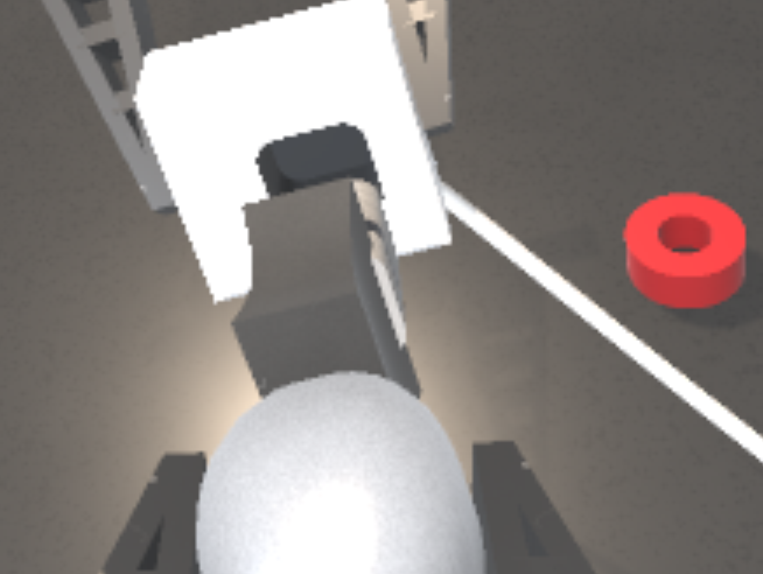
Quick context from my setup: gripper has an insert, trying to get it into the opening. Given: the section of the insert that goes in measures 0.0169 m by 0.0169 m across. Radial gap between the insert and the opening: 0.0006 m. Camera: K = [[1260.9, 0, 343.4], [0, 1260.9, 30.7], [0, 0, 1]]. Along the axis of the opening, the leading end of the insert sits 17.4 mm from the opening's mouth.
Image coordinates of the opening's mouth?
(320, 179)
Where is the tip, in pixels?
(332, 233)
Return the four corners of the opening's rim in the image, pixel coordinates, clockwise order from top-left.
(249, 146), (360, 117), (390, 211), (282, 238)
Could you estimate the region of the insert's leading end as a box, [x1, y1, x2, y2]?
[264, 175, 398, 288]
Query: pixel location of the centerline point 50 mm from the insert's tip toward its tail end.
(341, 489)
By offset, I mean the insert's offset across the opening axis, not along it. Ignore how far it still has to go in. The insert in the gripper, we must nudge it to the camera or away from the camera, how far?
Away from the camera, 1 mm.
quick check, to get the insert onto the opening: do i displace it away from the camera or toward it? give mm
away from the camera, 1 mm
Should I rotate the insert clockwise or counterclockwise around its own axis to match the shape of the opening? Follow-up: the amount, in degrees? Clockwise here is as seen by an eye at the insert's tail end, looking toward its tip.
0 degrees
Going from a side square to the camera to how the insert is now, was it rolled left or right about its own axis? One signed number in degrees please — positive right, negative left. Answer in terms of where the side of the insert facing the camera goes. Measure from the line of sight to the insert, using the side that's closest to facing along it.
-14
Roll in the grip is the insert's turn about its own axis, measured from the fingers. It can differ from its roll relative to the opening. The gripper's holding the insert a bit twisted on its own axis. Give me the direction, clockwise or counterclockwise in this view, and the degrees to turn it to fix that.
Clockwise, 15°
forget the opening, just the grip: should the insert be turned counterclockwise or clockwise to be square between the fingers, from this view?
clockwise
